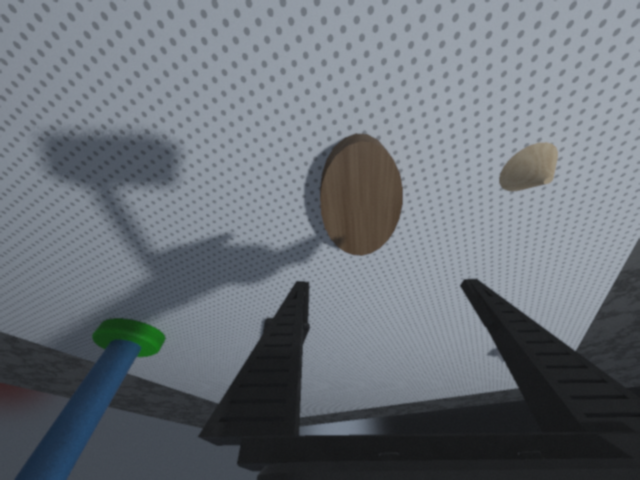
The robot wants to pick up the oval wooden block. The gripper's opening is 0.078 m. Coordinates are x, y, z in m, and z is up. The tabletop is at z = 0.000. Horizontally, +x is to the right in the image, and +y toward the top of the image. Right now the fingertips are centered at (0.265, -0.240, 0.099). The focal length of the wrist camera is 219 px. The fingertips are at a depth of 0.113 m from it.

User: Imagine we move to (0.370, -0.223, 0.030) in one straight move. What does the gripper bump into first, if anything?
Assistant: Nothing

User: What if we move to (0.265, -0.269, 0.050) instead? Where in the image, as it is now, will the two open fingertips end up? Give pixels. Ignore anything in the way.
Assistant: (312, 256) and (413, 254)

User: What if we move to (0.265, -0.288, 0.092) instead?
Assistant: (312, 320) and (426, 319)

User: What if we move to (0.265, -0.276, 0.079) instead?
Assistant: (311, 293) and (424, 292)
